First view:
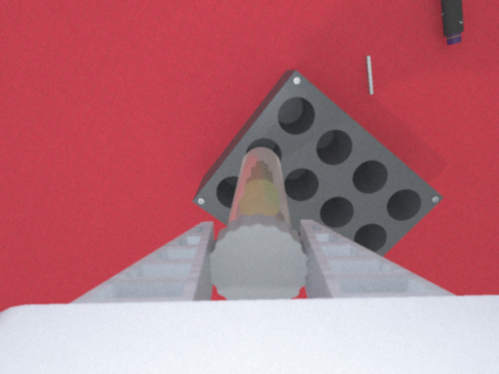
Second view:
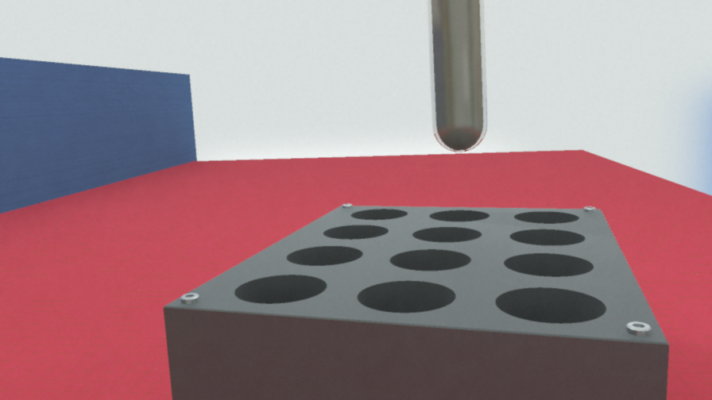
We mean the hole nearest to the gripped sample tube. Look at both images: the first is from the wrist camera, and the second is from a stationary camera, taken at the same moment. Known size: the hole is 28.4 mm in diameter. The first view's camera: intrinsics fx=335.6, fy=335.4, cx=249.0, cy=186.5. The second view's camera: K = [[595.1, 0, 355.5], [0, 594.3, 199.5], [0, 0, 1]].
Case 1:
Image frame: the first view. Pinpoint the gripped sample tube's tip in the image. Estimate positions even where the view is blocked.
(261, 161)
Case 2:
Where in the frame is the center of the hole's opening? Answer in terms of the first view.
(263, 155)
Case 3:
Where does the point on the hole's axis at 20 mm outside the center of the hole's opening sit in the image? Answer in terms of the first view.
(264, 162)
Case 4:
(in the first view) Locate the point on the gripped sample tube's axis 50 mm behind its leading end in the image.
(260, 184)
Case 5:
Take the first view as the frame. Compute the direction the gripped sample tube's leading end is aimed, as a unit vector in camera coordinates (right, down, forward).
[0.04, -0.33, 0.94]
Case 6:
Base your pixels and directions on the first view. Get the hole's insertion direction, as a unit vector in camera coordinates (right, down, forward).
[0.00, -0.32, 0.95]
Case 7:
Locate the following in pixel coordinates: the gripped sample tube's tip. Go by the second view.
(460, 151)
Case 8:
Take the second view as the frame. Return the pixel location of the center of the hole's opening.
(459, 215)
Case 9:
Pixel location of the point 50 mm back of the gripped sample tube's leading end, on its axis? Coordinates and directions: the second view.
(456, 44)
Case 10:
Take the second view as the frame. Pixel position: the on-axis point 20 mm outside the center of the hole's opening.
(458, 173)
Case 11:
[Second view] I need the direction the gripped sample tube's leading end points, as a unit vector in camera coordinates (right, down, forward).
[0.06, 0.99, 0.13]
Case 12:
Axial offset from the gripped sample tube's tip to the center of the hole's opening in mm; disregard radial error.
30 mm
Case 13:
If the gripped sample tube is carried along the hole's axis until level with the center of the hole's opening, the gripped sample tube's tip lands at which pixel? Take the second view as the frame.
(461, 213)
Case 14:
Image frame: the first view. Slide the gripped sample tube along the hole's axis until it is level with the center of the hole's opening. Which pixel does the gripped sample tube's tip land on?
(259, 152)
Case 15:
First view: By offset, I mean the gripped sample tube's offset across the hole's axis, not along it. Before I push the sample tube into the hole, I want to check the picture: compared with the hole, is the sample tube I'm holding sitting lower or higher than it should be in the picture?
higher
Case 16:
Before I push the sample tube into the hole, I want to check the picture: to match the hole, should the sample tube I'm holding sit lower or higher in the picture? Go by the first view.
lower
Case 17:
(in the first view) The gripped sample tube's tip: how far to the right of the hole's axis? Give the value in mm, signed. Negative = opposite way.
-3
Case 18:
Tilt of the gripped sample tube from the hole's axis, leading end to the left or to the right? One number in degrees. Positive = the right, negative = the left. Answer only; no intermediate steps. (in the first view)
+2.4
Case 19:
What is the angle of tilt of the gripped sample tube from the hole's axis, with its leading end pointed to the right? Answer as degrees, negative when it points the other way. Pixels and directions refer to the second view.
+1.4
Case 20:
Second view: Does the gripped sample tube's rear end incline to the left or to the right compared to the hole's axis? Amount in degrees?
Left, 1.4°
